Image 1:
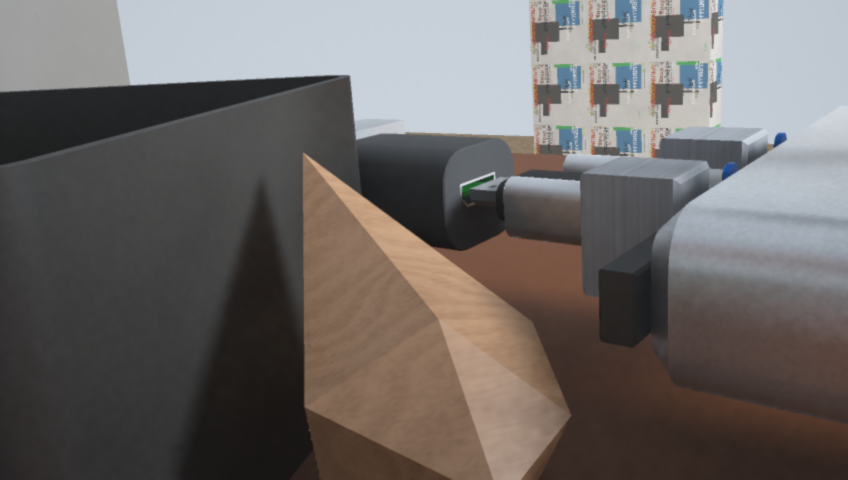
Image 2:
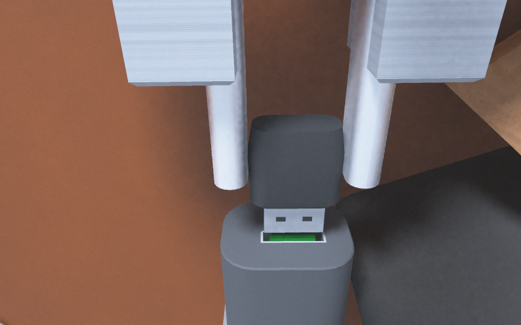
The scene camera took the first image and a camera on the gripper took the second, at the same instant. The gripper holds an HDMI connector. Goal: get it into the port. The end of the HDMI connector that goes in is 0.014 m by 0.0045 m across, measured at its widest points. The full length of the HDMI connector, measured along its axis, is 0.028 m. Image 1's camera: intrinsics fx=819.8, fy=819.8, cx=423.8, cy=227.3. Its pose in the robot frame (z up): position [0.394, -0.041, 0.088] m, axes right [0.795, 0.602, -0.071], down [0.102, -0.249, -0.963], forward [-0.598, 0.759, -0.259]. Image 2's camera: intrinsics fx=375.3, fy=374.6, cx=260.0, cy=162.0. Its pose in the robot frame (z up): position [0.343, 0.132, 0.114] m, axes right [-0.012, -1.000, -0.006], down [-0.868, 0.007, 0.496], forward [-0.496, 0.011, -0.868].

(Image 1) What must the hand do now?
It's lined up and straight, so guide it straight in.

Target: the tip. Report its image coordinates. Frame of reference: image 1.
(485, 191)

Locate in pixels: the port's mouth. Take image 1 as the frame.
(478, 190)

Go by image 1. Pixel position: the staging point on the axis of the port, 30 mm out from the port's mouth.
(588, 199)

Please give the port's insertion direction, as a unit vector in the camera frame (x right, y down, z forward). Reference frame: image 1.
[-0.80, -0.10, 0.60]

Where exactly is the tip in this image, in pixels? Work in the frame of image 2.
(292, 227)

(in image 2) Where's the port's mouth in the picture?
(292, 234)

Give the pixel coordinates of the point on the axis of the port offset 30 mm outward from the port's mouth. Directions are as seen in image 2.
(297, 122)

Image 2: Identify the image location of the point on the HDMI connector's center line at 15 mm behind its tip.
(294, 174)

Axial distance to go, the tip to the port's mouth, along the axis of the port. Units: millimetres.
2.0 mm

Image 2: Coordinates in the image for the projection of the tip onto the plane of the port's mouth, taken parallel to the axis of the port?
(292, 233)

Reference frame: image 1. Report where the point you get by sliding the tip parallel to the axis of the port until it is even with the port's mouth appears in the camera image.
(478, 190)
